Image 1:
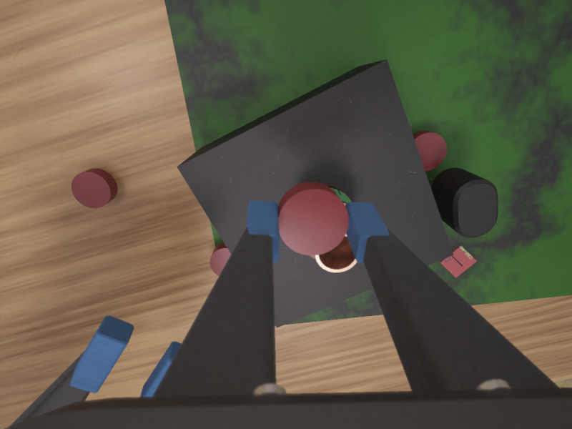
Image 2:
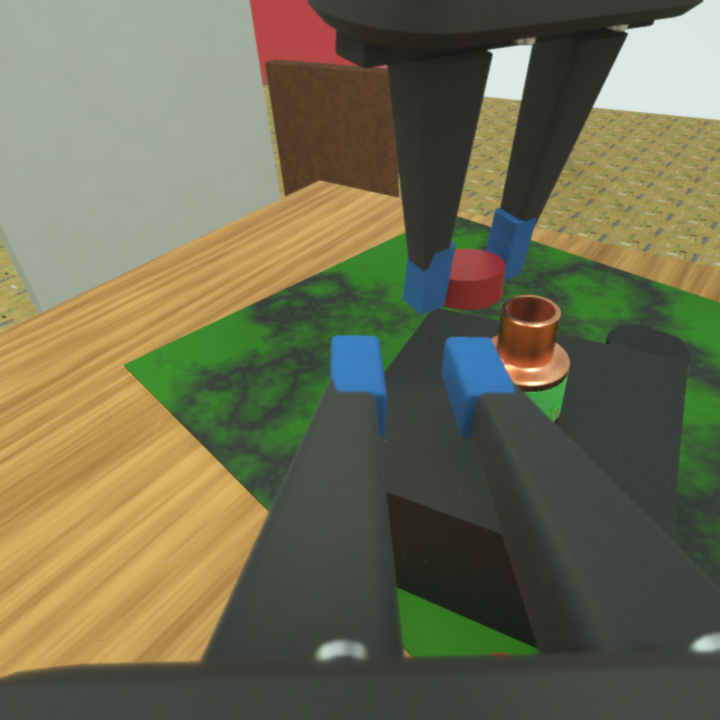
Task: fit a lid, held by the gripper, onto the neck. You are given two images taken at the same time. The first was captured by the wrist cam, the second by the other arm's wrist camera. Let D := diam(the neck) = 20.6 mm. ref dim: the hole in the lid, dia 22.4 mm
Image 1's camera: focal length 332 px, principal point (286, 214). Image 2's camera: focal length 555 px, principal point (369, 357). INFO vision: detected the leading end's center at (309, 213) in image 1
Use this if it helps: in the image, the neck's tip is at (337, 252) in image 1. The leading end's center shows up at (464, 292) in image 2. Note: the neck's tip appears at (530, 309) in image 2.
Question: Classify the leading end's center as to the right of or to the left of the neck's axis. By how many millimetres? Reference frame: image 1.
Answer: Left, 6.2 mm
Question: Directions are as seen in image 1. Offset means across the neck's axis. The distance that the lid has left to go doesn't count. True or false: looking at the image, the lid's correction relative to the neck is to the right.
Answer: True
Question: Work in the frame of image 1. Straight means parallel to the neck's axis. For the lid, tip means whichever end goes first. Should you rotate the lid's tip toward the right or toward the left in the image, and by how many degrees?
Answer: Toward the right, 2.4°
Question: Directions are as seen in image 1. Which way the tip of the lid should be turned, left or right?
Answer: It should be turned to the right.
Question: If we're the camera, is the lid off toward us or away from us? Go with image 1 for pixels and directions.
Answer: toward us
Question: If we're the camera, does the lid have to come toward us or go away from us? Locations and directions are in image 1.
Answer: away from us
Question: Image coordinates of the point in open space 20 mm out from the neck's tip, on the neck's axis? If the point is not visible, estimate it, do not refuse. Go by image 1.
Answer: (346, 277)
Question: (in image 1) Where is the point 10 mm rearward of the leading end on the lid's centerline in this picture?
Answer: (313, 222)
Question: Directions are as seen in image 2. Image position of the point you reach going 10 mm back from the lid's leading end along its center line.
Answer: (466, 267)
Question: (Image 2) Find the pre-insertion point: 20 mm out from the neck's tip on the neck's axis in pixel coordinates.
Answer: (537, 258)
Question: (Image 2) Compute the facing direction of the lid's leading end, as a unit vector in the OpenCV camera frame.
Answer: [0.05, 0.82, 0.56]
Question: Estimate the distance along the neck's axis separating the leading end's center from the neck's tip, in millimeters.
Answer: 3.5 mm
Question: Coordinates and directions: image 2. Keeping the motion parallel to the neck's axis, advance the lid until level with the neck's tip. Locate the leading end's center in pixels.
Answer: (464, 300)
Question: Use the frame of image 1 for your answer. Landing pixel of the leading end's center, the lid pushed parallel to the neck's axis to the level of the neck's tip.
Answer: (309, 210)
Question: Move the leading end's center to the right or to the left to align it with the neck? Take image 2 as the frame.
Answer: Right
